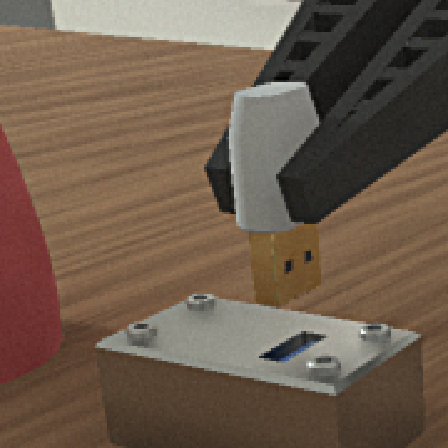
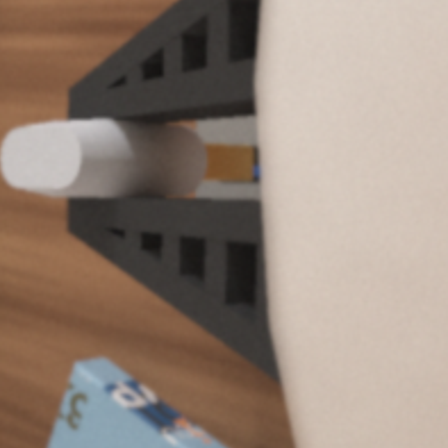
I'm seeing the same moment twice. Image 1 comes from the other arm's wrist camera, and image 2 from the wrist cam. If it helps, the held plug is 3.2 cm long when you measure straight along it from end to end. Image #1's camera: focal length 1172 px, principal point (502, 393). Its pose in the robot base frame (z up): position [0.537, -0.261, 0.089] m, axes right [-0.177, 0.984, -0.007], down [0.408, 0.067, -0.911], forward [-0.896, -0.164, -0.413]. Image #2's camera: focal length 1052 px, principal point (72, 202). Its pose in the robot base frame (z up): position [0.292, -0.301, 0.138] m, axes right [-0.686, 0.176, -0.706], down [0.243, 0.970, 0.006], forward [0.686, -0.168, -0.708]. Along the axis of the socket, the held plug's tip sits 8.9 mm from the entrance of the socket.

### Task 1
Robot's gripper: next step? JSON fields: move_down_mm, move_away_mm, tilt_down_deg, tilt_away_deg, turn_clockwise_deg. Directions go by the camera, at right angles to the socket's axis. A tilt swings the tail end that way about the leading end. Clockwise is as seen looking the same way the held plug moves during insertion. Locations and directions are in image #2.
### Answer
{"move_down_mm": -0.1, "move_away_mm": -0.1, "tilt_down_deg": 0, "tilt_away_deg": 0, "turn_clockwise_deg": 0}

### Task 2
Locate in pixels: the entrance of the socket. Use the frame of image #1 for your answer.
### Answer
(293, 346)

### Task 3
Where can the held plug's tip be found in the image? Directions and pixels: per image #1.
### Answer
(289, 294)

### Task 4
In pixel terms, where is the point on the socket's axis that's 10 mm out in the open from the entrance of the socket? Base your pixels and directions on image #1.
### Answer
(288, 287)

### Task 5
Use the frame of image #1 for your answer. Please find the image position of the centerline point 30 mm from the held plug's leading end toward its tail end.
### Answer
(272, 100)

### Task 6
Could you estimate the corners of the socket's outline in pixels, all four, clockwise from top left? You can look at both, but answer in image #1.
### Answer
(257, 357), (302, 331), (328, 335), (284, 362)

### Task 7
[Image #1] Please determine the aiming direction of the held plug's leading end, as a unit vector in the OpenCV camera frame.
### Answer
[0.01, 0.91, 0.41]

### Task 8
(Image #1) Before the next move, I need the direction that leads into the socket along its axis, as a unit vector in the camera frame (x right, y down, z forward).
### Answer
[0.01, 0.91, 0.41]

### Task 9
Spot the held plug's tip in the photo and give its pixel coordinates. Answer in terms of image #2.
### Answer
(216, 163)

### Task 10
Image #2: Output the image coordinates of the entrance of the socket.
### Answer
(256, 164)

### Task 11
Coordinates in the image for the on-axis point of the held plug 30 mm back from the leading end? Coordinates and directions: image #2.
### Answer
(50, 157)

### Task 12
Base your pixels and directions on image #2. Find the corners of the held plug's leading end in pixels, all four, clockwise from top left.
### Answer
(180, 147), (254, 145), (254, 180), (180, 180)

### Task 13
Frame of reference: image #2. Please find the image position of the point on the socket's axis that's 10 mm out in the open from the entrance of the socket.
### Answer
(211, 162)

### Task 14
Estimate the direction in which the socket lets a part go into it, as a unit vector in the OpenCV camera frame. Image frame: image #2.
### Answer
[0.71, -0.01, 0.71]

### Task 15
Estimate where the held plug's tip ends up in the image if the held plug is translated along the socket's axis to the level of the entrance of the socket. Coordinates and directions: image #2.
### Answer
(255, 164)

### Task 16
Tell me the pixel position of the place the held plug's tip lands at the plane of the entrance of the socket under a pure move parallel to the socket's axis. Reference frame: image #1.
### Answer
(293, 346)

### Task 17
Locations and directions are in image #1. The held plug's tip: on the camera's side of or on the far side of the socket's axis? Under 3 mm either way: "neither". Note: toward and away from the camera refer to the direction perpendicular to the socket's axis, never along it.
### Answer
neither
